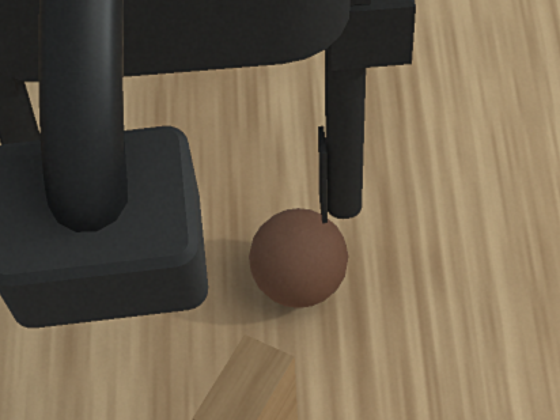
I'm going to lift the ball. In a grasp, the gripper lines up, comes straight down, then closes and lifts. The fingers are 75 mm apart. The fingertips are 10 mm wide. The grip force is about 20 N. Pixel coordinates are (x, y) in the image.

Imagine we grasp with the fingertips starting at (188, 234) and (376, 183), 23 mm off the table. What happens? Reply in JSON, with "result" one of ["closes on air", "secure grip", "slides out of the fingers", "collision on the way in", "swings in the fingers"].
{"result": "slides out of the fingers"}
